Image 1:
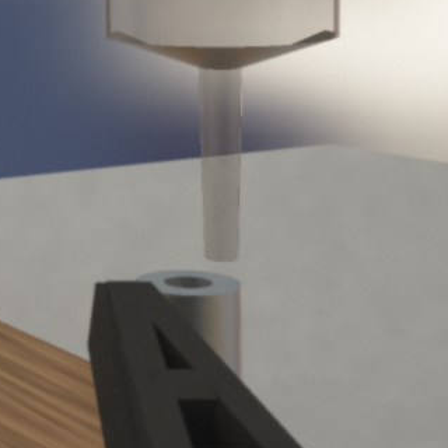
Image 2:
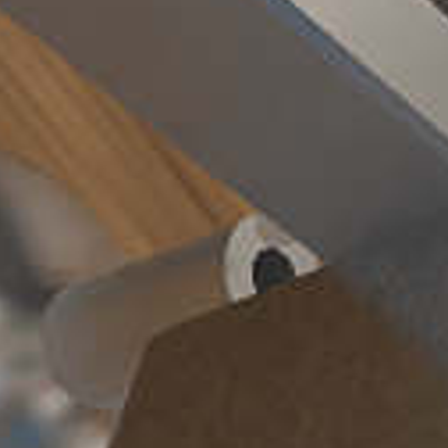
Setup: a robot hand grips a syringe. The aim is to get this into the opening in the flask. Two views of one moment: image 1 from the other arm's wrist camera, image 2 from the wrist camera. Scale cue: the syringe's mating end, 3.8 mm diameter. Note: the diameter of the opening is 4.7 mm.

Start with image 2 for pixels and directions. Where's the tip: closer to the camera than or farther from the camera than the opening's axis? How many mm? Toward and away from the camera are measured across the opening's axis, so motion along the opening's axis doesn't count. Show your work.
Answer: Image 2: tip at (271, 228), opening at (274, 278)
Image 1: tip at (221, 257), opening at (188, 282)
Let g be the gap along the axis, d the offset away from image 2's camera, and s the offset downward in image 2
s ≈ -3.5 mm
In image 2 it looks 0.9 mm out along the axis: 0.75 g + 0.66 d + 0.01 s = 0.9
In image 1 it looks 3.0 mm across the axis (right is positive): -0.97 d - 0.25 s = 3.0
Solving: g = 3.2 mm, d = -2.2 mm
Final answer: closer, 2.2 mm
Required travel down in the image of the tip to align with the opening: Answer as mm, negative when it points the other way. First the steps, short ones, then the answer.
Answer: Tip at (271, 228), opening at (274, 278)
Gap along the axis ≈ 3.1 mm
Pushed straight in, it lands at (239, 240)
Its miss has a component of 47.4 px up in the image
Scale that way ≈ 13.5 px/mm
Offset = 47.4 / 13.5 = 3.5 mm
Final answer: 3.5
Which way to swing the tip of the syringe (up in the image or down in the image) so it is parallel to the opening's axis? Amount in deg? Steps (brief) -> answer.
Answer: Tip at (271, 228)
10 mm back along its center line: (374, 184)
If it were straight, that would be at (375, 189)
The difference has a component of 4.7 px up in the image
At about 13.98 px/mm, that's 4.7 / 13.98 = 0.3 mm
Its tail end leans asin(0.3 / 10) = 2° that way, so its tip points down in the image
Final answer: up, 2°
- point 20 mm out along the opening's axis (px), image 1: (186, 74)
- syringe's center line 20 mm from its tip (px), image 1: (220, 43)
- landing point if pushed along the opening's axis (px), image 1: (221, 290)
